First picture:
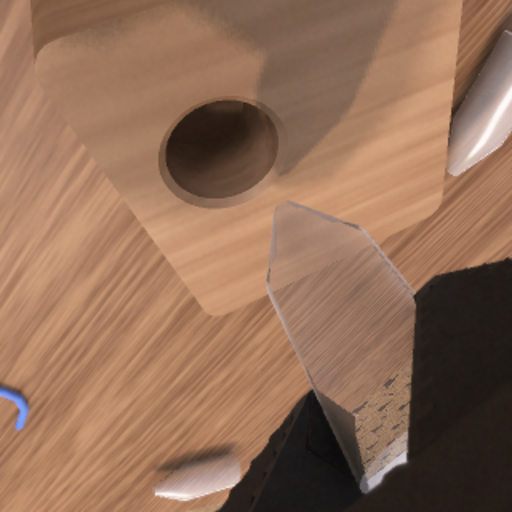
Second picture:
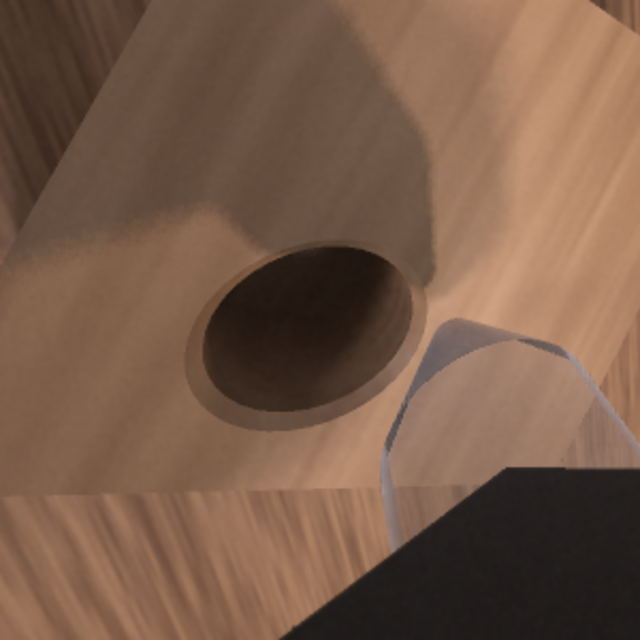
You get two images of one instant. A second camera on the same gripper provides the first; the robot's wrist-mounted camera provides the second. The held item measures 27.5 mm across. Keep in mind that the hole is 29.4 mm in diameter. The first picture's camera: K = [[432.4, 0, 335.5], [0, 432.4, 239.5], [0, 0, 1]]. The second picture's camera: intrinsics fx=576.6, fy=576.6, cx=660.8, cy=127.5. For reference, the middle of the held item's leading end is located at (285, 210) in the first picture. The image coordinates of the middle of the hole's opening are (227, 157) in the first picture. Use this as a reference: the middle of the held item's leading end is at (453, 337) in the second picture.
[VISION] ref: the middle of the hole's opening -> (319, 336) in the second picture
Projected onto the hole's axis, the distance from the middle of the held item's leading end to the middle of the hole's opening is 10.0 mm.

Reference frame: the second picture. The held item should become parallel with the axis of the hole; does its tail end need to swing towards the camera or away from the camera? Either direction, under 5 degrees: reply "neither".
neither

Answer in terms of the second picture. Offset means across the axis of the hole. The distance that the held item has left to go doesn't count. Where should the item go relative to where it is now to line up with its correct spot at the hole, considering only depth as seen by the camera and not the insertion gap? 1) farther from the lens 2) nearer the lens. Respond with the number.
2

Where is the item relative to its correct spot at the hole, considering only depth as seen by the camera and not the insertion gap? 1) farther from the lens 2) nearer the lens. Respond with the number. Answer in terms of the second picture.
1
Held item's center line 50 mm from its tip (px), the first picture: (374, 353)
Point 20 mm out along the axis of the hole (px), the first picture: (253, 206)
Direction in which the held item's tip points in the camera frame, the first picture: [-0.43, -0.60, 0.67]
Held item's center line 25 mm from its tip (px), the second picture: (496, 437)
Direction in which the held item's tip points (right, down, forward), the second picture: [-0.52, -0.23, 0.82]
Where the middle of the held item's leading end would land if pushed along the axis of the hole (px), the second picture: (436, 306)
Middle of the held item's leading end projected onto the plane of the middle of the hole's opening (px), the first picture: (272, 189)

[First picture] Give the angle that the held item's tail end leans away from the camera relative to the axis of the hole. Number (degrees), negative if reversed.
-6
